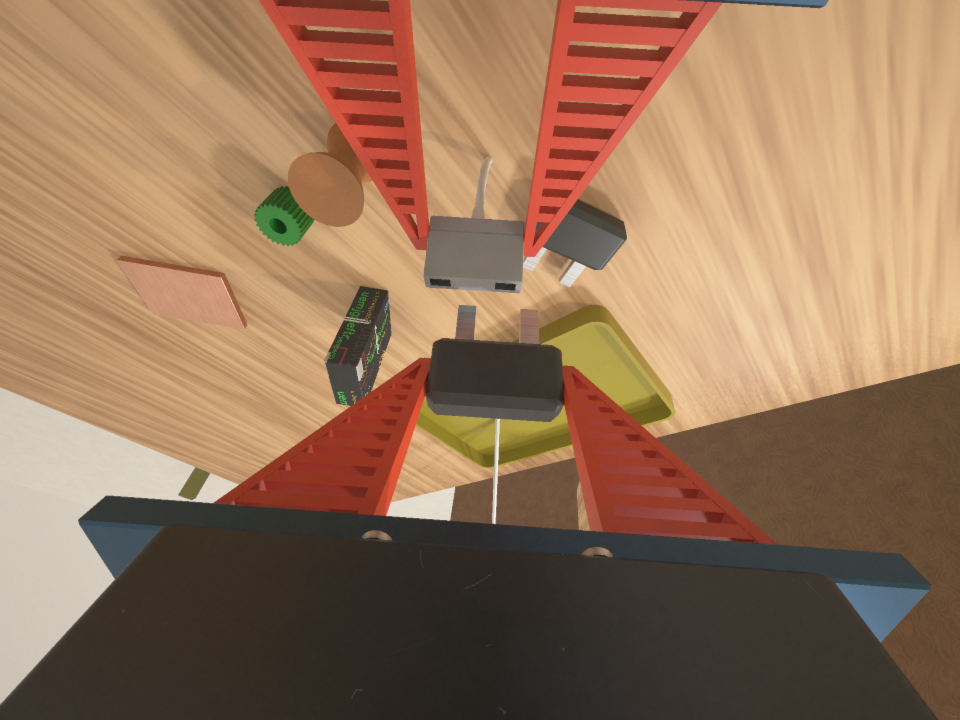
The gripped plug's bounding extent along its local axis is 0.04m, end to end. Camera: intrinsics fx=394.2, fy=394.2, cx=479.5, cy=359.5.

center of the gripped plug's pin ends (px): [498, 309]
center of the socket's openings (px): [472, 284]
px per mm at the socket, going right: 3.0
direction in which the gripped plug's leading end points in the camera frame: [0.06, -0.86, 0.51]
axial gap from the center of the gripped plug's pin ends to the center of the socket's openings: 4 mm
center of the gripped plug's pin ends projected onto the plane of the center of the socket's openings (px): [498, 299]
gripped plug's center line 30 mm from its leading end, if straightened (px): [493, 391]

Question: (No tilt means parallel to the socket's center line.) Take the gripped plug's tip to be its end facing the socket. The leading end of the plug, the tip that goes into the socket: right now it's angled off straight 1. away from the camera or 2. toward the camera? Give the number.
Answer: 1

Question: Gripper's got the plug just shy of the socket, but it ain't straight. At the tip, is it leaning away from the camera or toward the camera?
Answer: Away

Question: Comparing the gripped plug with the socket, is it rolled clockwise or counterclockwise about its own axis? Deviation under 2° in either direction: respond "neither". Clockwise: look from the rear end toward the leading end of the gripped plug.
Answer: neither

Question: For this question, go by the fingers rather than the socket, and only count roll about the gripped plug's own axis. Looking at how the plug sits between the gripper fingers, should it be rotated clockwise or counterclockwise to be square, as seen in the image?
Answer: Counterclockwise

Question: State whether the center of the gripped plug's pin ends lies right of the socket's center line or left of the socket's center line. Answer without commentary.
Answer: right

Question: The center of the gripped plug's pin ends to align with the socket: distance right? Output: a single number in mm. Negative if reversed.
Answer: -9

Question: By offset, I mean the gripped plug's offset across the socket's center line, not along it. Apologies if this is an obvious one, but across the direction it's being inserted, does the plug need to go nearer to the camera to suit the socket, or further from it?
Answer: nearer

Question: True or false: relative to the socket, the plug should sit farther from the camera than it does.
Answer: False
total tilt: 13°
